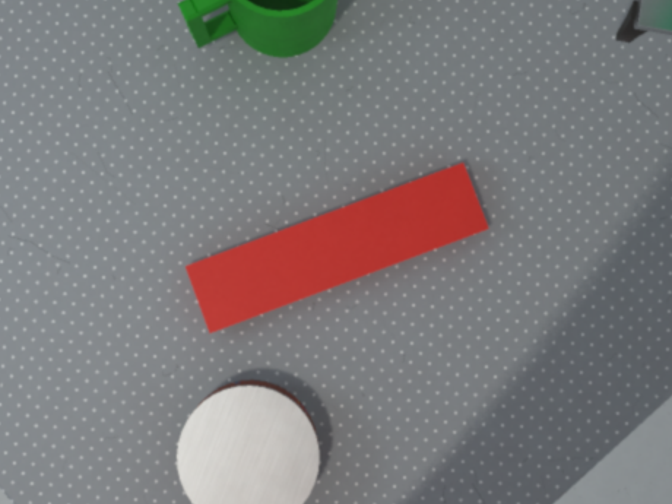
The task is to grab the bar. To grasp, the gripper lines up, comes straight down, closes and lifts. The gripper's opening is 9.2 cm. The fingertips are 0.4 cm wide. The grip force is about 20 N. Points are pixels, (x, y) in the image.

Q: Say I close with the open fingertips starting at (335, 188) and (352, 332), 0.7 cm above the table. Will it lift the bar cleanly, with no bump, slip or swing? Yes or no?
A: Yes
